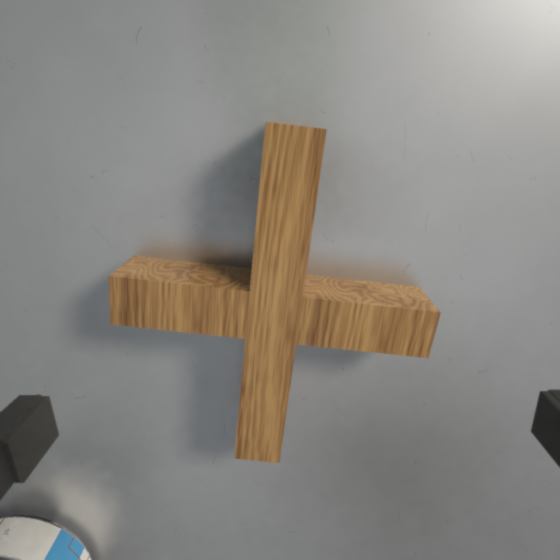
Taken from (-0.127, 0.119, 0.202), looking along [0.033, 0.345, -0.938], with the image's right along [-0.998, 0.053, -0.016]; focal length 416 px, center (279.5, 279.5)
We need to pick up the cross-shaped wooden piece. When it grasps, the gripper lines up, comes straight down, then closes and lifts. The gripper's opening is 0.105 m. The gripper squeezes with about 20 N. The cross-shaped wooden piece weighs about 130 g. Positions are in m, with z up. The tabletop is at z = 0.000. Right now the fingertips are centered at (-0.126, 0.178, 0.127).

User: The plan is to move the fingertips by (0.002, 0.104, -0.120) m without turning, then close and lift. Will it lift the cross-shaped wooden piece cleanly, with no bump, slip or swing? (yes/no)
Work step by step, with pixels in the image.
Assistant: Open fingertips: (202, 428) and (384, 427)
Their height above the table: 0.006 m
Way in: clear.
The fingers overlap it by 0.025 m from their tips.
Width at the pads: 0.023 m
Once gripped, the pads press on it head-on.
Weight: about 130 g
Center of mass: (274, 304), 0.081 m horizontally from the middle of where it's gripped
The pads can hold that.
Answer: yes

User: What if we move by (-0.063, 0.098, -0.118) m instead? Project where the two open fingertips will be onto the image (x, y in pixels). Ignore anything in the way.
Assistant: (315, 418) and (503, 416)

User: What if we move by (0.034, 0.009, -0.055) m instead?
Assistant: (47, 337) and (342, 333)
